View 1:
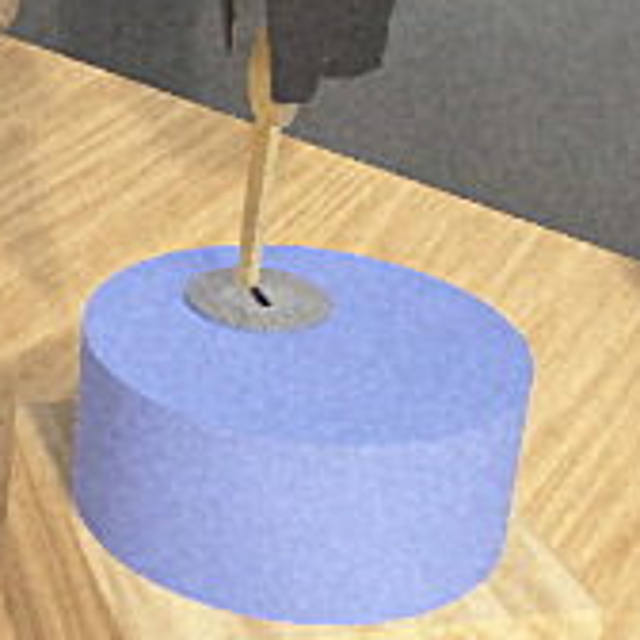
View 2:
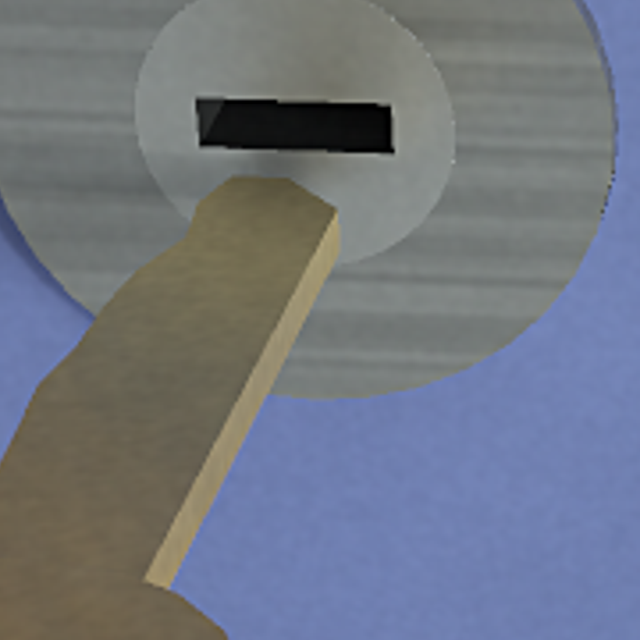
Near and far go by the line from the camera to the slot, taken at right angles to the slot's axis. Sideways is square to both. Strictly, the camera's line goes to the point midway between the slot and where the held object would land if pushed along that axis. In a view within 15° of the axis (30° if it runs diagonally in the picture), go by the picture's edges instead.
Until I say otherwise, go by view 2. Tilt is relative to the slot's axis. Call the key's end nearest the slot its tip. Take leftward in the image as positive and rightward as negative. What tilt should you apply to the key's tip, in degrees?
2°

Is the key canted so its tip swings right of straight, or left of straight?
Right

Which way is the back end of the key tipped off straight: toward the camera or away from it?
The back end is tipped toward the camera.

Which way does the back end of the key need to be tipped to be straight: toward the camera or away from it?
The back end needs to be tipped away from the camera.

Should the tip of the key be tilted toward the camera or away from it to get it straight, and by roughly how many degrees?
Toward the camera, 2°

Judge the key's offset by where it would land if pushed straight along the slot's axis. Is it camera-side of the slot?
No.
